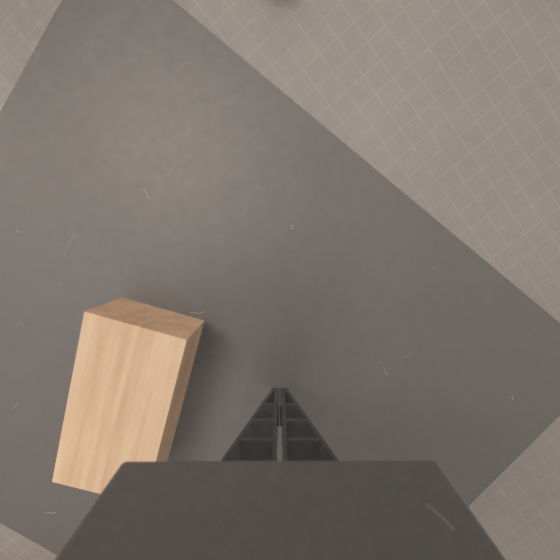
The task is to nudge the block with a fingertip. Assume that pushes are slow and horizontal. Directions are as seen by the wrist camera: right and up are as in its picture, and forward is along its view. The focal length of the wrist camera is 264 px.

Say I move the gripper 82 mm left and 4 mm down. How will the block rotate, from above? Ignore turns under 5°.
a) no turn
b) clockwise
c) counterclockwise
b

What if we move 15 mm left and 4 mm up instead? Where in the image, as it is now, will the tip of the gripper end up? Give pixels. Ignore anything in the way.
[254, 391]

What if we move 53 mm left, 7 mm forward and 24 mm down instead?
[192, 432]
